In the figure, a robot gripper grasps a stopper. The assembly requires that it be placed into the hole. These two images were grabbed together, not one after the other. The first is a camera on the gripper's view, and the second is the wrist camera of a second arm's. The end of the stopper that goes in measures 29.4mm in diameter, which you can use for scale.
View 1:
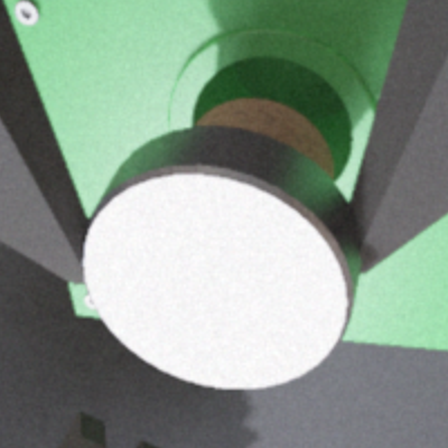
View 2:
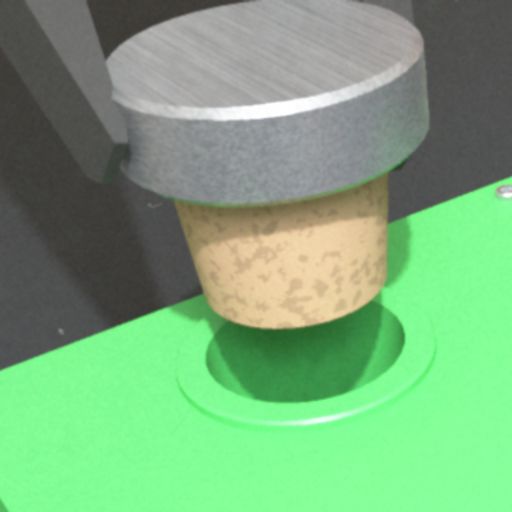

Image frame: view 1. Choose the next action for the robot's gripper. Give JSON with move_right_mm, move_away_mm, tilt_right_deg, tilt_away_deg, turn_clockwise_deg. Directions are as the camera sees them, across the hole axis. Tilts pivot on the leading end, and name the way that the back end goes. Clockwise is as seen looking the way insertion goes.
{"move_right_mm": 0.0, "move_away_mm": -0.1, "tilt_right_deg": 0, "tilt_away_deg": 0, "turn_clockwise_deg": 0}
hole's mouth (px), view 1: [271, 135]
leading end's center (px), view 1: [258, 168]
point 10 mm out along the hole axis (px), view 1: [260, 164]
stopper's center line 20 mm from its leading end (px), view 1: [233, 237]
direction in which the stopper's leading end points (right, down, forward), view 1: [0.21, -0.69, 0.69]
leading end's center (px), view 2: [296, 279]
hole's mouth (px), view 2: [305, 344]
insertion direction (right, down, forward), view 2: [0.07, 0.82, 0.57]
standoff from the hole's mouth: 11.1 mm
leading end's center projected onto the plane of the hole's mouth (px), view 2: [305, 344]
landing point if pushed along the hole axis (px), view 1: [271, 135]
